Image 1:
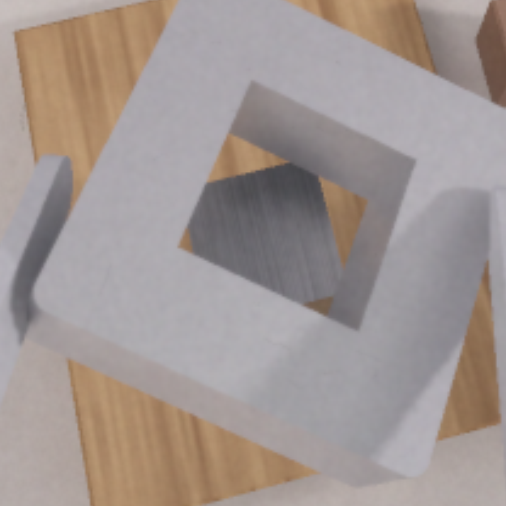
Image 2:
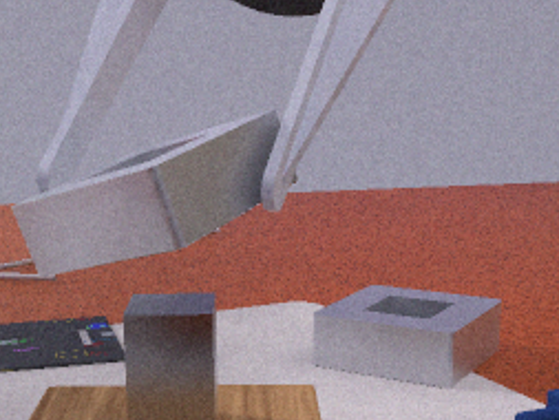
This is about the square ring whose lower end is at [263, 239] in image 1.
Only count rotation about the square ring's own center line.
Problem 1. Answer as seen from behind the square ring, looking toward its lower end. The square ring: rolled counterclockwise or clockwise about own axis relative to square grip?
clockwise
